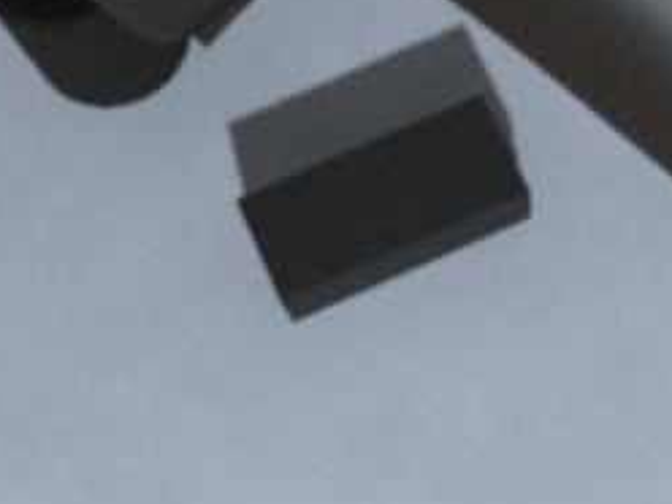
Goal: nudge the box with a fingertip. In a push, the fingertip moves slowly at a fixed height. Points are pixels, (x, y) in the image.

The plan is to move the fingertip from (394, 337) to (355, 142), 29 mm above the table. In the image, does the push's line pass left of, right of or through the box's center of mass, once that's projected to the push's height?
Left of it

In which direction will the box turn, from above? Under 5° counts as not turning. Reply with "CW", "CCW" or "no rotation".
CW
